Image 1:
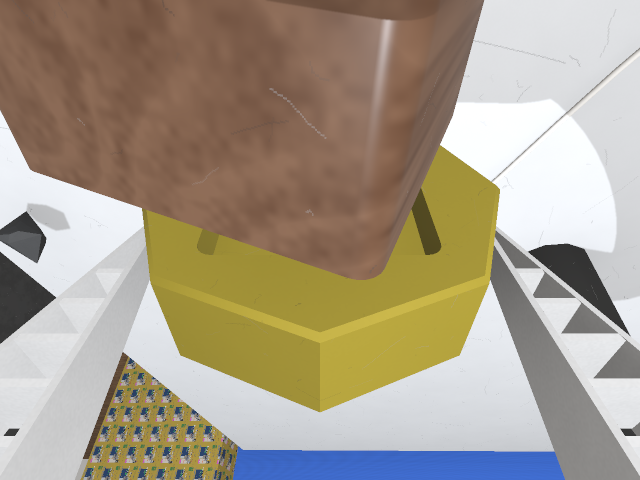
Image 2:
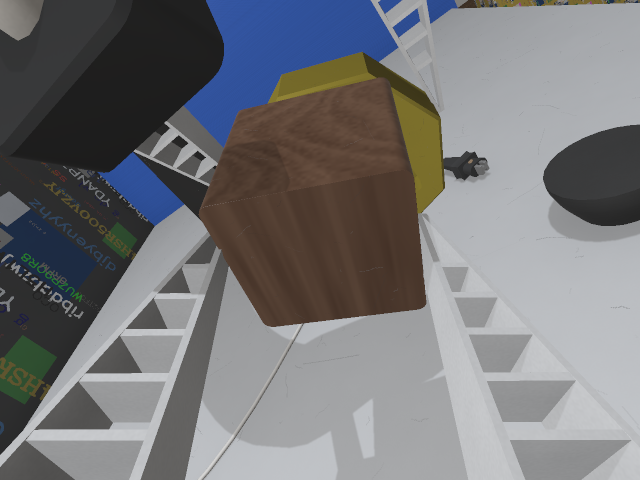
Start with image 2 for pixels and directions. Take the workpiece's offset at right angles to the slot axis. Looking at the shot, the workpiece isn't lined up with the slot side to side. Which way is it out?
Left
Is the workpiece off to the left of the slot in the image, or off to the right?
It's off to the left.
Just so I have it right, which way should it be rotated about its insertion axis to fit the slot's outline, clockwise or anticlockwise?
Anticlockwise
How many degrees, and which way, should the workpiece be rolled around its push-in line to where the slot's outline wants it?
23.6° counterclockwise.
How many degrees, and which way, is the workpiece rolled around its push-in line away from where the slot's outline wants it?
23.6° clockwise.
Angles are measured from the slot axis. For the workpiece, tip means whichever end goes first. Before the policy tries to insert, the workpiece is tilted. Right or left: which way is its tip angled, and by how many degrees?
Right, 2.0 degrees
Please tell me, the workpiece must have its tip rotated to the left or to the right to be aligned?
To the left.
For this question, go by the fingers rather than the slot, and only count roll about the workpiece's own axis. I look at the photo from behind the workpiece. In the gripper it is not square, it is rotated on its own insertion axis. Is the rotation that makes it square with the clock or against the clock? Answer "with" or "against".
with
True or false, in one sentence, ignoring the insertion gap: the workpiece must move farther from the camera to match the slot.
True, it must move farther from the camera.
